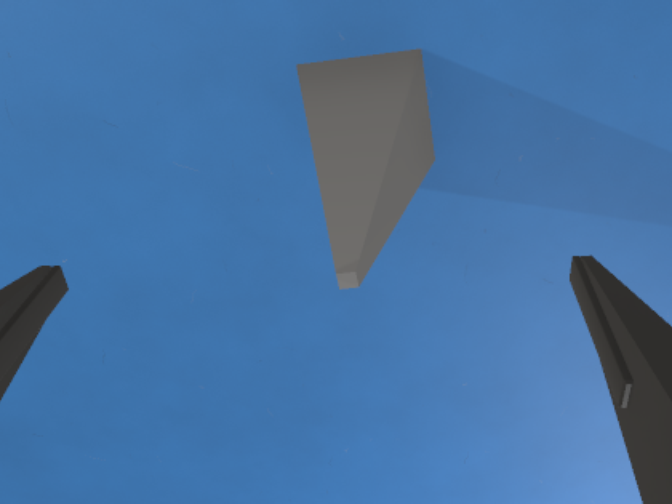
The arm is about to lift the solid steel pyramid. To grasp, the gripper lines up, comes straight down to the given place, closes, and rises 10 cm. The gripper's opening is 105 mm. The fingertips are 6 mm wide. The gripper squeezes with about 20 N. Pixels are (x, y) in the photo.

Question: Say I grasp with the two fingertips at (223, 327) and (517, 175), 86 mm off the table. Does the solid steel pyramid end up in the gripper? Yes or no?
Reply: No
